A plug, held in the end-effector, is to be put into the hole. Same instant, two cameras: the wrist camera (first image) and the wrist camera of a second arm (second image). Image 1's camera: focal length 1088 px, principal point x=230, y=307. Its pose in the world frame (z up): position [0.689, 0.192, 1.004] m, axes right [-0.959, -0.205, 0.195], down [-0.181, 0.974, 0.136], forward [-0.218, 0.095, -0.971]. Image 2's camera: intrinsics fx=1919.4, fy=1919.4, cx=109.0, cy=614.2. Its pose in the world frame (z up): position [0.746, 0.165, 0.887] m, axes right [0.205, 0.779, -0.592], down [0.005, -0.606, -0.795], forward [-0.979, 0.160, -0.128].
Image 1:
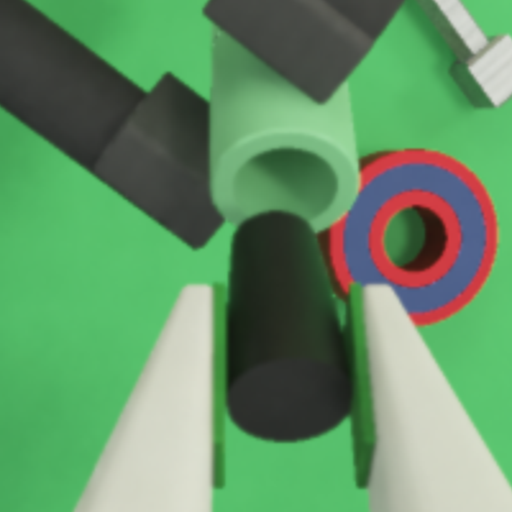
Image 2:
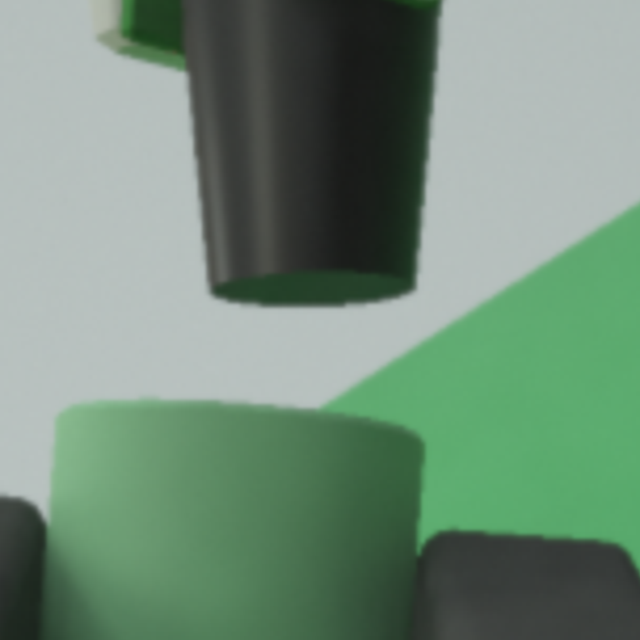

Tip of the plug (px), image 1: x=273, y=243
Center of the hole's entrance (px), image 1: x=284, y=188
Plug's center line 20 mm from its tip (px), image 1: x=287, y=371
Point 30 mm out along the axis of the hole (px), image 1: x=297, y=392
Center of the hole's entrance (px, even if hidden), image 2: x=240, y=424
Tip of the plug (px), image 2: x=311, y=290
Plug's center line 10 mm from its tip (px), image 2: x=311, y=82
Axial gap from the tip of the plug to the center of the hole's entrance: 7 mm
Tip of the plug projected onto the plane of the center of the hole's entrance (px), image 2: x=301, y=429
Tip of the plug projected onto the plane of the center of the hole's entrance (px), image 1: x=271, y=203
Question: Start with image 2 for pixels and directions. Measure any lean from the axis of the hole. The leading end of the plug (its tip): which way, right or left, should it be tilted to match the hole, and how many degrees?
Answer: Left, 5°
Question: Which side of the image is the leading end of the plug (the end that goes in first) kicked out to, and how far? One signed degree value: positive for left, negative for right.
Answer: -5°
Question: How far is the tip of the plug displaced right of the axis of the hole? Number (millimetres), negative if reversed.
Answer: +3
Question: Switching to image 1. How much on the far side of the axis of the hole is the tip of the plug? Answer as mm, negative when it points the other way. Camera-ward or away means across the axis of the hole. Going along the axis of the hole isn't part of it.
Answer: +2
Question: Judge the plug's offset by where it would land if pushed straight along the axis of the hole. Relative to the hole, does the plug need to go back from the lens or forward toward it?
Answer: Forward toward the lens, 2 mm.
